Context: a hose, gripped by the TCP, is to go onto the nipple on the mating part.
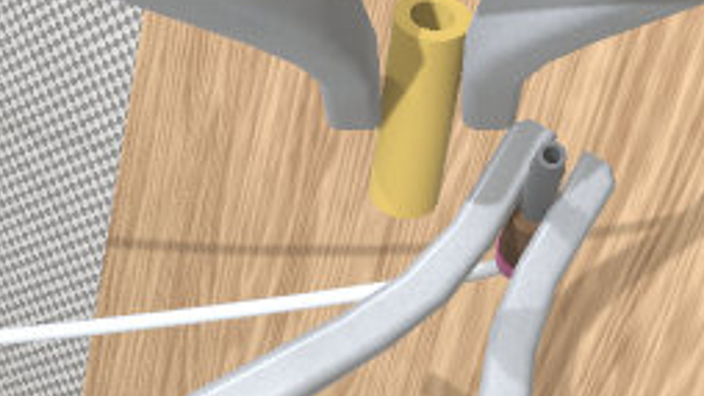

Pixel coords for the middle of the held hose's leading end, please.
(403, 194)
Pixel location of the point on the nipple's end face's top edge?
(551, 140)
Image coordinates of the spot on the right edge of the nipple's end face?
(566, 154)
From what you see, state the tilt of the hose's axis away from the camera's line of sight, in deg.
44.4 degrees
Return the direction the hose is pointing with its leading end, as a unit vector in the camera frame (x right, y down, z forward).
[-0.12, 0.72, 0.68]
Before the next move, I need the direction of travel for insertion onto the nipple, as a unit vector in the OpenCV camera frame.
[0.00, 0.27, 0.96]
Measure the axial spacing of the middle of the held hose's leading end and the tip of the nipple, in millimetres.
3 mm
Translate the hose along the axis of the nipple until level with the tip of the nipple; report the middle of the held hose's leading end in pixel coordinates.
(404, 200)
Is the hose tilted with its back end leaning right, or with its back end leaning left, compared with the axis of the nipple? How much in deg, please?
Right, 6.9 degrees
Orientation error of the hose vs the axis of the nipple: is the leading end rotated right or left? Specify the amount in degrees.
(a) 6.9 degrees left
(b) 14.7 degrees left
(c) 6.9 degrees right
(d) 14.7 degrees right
a
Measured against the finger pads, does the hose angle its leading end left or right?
Left
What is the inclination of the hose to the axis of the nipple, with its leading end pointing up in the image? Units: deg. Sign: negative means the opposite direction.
-30.6
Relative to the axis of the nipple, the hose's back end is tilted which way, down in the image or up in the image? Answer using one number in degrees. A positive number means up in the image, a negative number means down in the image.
30.6
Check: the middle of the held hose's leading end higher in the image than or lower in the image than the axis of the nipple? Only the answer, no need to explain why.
Lower
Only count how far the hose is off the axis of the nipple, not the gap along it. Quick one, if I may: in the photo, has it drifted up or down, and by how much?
Down, 6 mm
